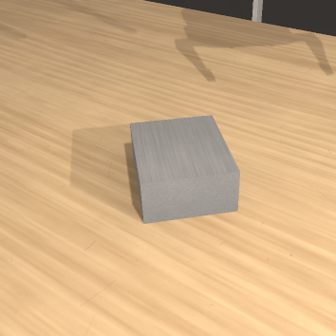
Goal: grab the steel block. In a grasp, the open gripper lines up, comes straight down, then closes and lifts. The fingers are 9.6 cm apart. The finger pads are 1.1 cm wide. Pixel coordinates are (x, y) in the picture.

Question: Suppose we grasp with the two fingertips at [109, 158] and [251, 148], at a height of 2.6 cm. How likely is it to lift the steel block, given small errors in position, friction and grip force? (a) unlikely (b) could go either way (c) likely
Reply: c
